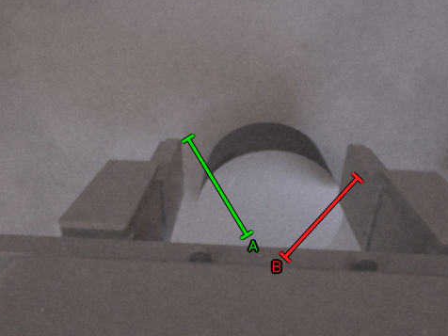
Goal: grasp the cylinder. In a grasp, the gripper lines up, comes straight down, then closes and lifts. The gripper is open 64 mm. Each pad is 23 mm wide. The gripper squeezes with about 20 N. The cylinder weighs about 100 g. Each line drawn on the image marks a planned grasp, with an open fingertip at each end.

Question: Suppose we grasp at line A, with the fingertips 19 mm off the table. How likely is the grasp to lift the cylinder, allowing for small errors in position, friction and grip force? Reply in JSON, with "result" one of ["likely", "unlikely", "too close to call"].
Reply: {"result": "unlikely"}
